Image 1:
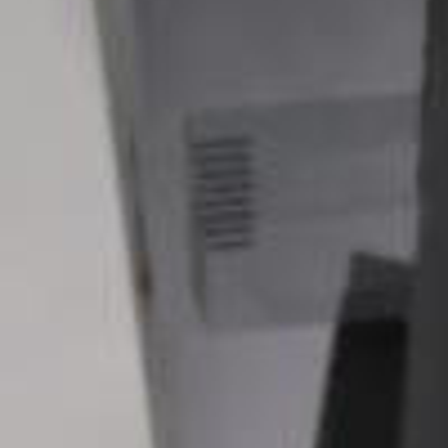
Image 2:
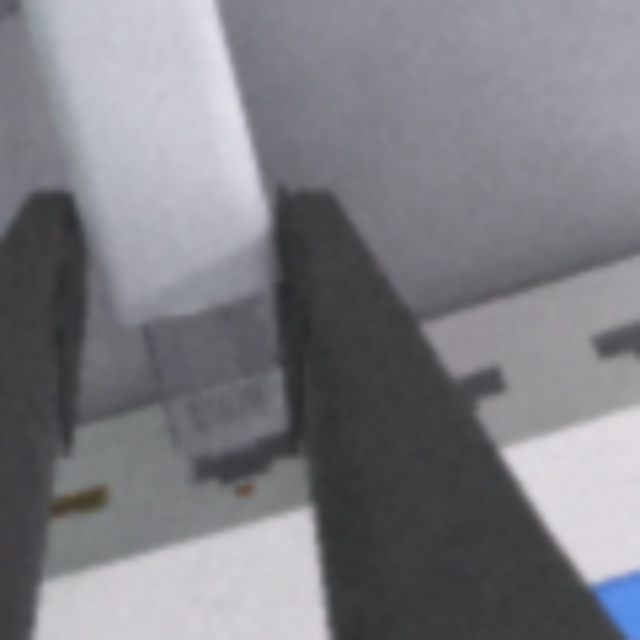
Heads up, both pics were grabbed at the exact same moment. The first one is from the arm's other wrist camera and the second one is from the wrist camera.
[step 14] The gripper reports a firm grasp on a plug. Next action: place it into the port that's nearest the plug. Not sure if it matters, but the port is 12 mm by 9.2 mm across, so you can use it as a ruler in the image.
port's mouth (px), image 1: (141, 223)
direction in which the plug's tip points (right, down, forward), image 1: [-0.97, 0.09, -0.20]

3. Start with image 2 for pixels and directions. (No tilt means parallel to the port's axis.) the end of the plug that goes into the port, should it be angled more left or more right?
right

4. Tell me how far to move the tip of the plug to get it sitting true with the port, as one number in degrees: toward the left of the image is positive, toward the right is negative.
-5°
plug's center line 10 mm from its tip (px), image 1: (359, 208)
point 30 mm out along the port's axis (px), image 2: (151, 192)
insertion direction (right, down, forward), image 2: [0.32, 0.91, 0.28]
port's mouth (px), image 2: (244, 455)
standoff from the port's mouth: 3.2 mm
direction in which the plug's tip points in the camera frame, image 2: [0.25, 0.95, 0.17]

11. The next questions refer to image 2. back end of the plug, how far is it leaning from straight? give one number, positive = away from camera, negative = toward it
+6°

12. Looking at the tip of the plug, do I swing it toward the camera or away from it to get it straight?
Away
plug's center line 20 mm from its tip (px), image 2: (184, 250)
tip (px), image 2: (232, 436)
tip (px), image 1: (193, 224)
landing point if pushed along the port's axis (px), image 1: (140, 230)

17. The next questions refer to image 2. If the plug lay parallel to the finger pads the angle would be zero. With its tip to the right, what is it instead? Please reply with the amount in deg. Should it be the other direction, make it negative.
14
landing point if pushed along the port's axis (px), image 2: (242, 462)

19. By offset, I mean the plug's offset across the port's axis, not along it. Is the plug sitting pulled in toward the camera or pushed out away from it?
Pulled in toward the camera, 1.4 mm.

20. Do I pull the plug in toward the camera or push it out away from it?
Push it out away from the camera, 1.4 mm.
